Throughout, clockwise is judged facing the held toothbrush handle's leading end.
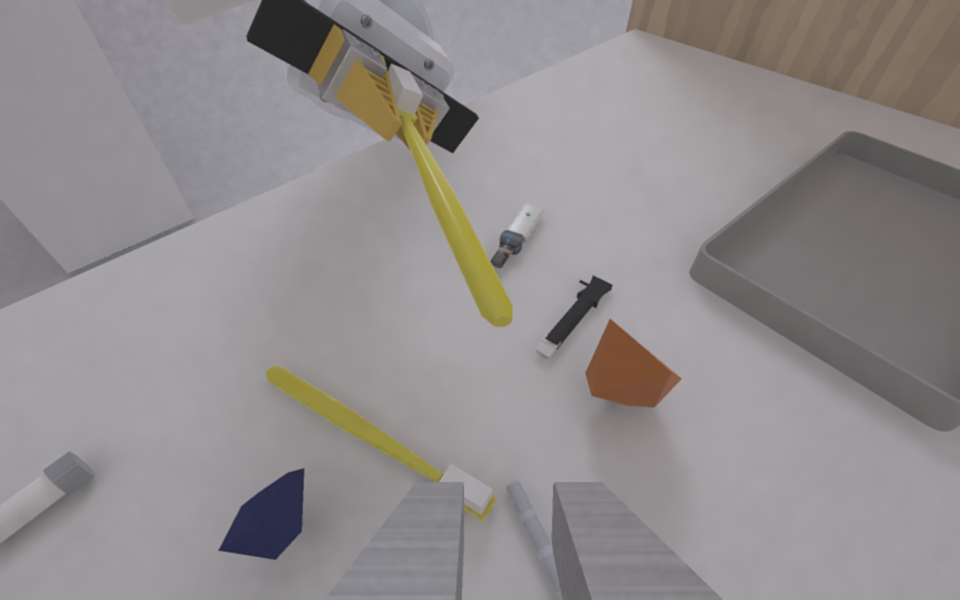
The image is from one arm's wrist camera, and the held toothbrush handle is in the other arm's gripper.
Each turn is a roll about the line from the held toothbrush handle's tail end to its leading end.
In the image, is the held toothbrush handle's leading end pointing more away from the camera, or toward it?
toward

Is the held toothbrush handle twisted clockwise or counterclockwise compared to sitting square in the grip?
counterclockwise
